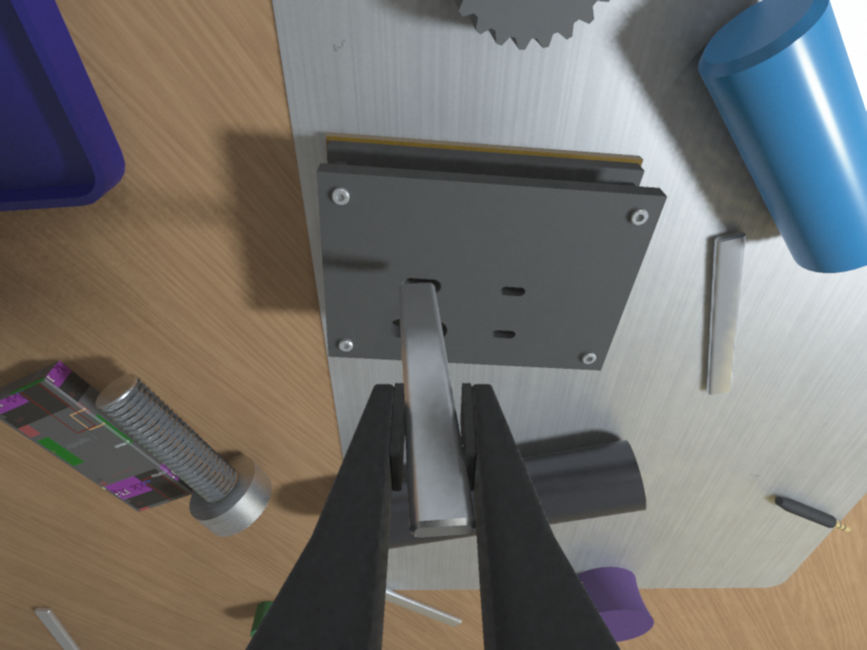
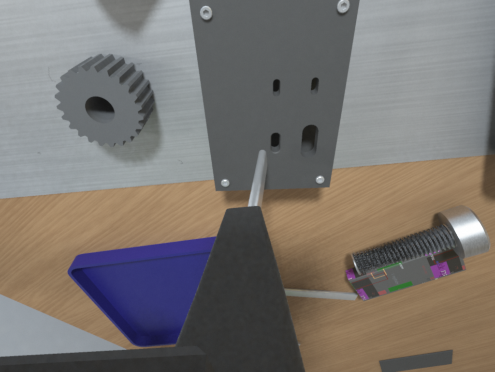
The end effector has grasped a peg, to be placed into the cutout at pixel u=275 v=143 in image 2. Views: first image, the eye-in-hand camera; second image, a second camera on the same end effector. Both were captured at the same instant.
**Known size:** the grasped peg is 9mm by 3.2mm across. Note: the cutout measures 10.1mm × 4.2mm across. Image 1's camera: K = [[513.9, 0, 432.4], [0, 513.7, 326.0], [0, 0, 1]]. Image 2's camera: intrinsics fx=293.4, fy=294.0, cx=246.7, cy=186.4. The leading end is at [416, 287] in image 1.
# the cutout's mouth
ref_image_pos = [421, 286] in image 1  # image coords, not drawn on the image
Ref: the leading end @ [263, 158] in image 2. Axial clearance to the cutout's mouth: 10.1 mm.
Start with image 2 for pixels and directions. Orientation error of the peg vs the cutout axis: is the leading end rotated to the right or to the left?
Right
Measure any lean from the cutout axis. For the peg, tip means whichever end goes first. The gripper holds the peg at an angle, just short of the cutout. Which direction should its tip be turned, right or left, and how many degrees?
Left, 7 degrees
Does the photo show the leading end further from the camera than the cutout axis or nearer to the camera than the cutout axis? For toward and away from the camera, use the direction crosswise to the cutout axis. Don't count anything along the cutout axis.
Further
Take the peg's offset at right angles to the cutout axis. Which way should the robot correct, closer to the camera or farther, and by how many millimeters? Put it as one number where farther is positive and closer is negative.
-1.0 mm
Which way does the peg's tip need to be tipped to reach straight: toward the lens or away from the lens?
Toward the lens, by 4°.
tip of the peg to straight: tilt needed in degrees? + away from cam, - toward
-4°
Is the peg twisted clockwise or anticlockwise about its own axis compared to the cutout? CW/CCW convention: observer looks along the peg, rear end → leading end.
Anticlockwise
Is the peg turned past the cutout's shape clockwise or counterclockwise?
counterclockwise
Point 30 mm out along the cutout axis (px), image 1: [420, 359]
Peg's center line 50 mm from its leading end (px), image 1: [431, 423]
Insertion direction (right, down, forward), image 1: [-0.01, -0.62, 0.78]
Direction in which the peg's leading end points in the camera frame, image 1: [-0.08, -0.52, 0.85]
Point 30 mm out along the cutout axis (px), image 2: [281, 182]
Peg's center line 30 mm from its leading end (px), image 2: [256, 200]
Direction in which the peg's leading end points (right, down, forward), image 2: [0.13, -0.57, 0.81]
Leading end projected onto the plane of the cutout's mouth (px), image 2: [262, 146]
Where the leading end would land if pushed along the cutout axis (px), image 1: [417, 266]
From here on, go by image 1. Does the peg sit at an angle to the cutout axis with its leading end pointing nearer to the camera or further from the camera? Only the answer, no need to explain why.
Further
